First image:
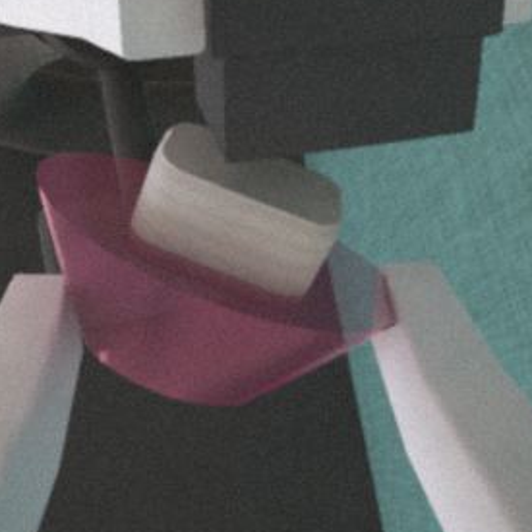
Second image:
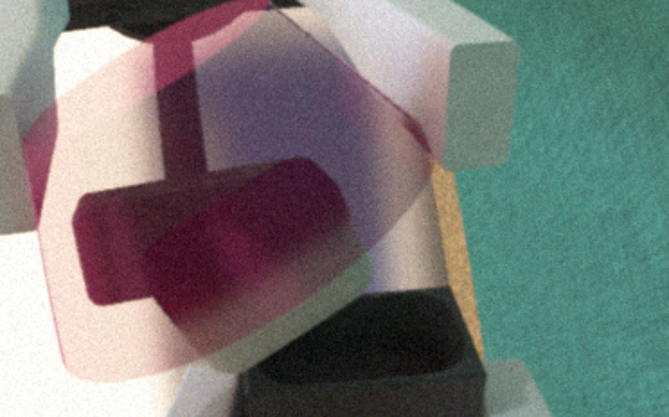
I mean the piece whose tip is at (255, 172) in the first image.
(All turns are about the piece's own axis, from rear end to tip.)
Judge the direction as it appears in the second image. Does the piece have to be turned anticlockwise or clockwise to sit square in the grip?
clockwise

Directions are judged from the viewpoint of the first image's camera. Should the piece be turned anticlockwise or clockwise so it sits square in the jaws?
anticlockwise

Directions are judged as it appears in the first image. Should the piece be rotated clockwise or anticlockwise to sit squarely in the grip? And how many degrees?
anticlockwise, 12 degrees

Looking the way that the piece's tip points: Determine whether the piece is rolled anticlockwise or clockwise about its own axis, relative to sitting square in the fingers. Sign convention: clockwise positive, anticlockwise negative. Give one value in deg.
-12
